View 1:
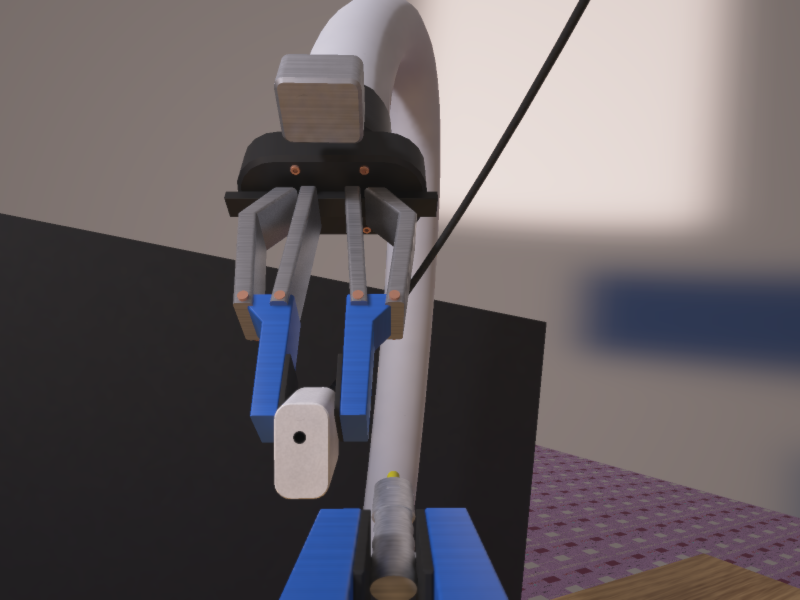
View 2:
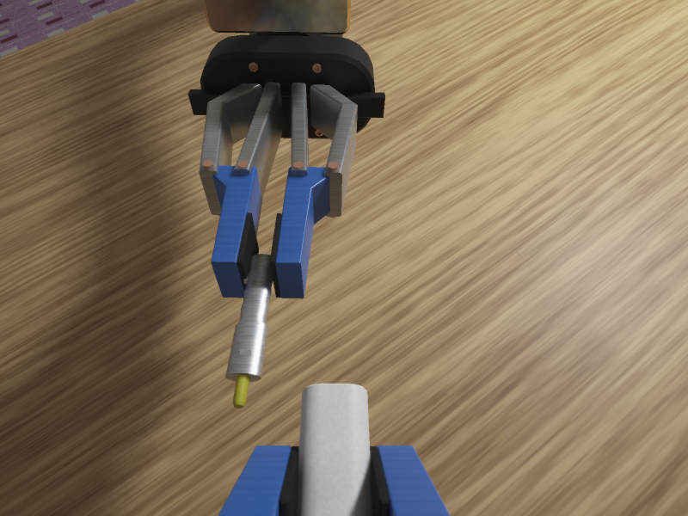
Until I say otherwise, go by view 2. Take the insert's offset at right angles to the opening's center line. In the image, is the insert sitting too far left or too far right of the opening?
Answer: Left
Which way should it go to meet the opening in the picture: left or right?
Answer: Right
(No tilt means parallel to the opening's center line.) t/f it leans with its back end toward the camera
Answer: false
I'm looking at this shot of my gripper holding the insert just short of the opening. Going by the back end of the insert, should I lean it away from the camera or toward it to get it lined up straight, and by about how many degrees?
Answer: Toward the camera, 2°
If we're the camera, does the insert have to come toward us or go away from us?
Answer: toward us
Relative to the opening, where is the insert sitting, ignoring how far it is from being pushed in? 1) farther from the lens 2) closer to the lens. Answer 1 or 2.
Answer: 1
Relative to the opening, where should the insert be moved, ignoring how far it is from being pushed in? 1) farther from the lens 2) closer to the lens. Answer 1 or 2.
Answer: 2
